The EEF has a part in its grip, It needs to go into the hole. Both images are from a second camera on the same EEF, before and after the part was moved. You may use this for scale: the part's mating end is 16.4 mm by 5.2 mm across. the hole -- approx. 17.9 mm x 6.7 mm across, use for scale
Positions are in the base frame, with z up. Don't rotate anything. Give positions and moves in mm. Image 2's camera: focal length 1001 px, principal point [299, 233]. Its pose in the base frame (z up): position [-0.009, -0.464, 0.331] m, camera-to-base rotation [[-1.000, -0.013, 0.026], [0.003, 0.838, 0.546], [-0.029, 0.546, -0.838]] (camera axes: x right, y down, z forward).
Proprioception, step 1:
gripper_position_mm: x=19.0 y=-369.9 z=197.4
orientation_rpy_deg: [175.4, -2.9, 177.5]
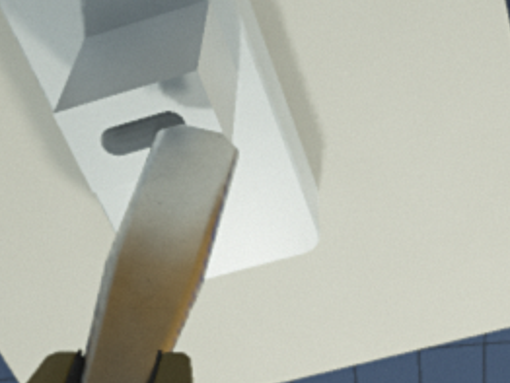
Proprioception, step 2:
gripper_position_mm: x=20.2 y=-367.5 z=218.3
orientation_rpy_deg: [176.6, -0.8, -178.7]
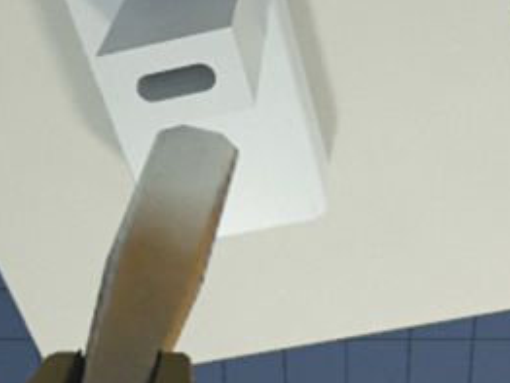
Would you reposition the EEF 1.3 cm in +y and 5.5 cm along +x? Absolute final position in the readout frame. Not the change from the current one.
x=75.2 y=-354.5 z=218.3

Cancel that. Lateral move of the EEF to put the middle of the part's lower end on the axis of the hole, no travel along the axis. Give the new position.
x=28.8 y=-366.3 z=218.3
